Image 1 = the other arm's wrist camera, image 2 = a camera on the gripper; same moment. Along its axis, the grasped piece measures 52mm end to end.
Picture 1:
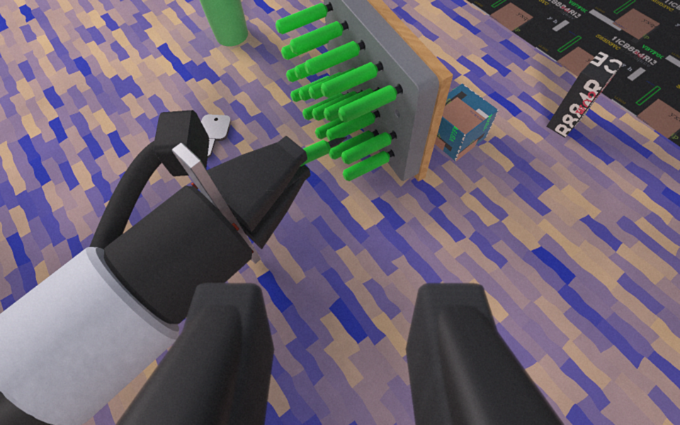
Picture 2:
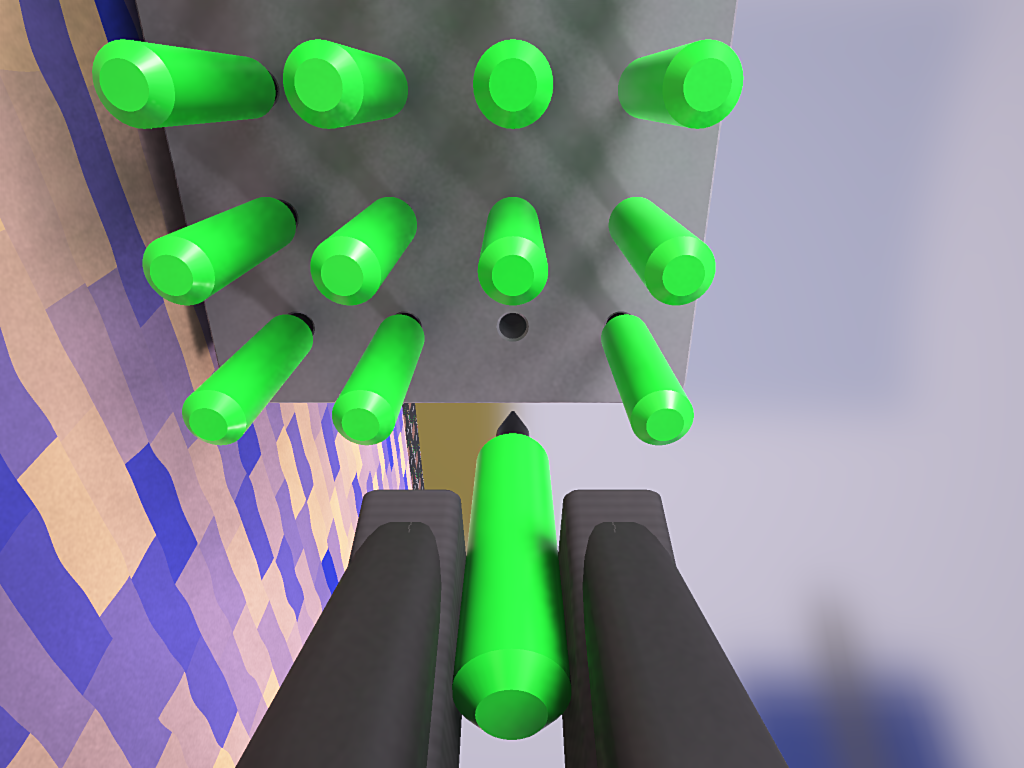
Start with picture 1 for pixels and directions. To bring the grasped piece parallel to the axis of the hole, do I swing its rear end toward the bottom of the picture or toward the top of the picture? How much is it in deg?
down, 1.2°

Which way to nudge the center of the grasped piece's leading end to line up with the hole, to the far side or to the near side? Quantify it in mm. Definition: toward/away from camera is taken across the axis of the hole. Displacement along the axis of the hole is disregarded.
0.0 mm

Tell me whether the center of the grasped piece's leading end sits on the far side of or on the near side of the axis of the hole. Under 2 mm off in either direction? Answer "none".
none
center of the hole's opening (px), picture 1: [397, 113]
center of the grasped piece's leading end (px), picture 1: [346, 137]
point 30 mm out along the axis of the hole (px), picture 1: [358, 131]
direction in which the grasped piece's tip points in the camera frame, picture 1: [0.89, -0.43, 0.17]
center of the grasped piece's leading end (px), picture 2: [512, 412]
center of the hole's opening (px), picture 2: [512, 326]
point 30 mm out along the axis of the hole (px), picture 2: [512, 388]
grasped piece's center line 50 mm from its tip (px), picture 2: [511, 693]
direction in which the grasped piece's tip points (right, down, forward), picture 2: [0.00, -0.41, 0.91]
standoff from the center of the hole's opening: 38.8 mm
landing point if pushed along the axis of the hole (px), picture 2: [512, 326]
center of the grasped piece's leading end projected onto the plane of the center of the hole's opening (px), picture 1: [397, 113]

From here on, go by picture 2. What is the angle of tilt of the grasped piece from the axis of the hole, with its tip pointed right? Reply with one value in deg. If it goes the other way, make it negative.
0.1

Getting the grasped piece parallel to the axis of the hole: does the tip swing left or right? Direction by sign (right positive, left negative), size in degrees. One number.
-0.1

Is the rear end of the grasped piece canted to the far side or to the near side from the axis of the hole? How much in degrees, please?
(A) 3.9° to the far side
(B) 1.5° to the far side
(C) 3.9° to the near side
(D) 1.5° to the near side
D

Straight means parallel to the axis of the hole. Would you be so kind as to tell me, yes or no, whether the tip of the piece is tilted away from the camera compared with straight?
Yes
